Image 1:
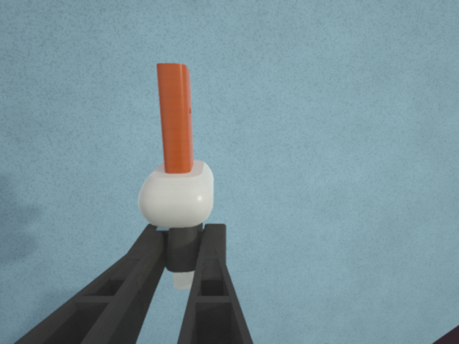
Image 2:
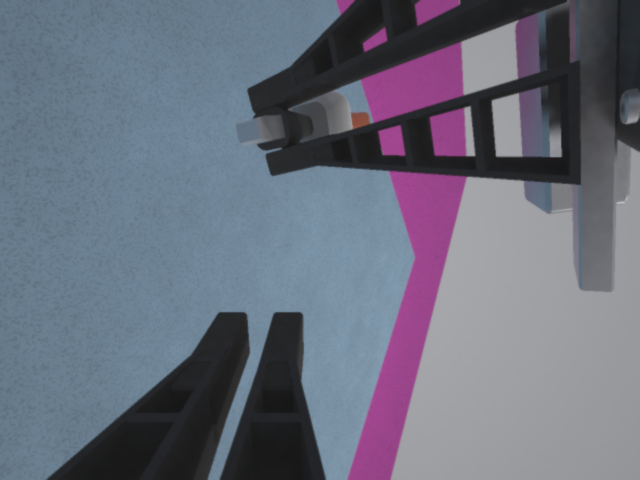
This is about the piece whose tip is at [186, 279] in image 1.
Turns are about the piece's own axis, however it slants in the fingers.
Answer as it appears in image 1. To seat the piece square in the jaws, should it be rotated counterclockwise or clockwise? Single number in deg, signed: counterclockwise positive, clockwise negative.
-4
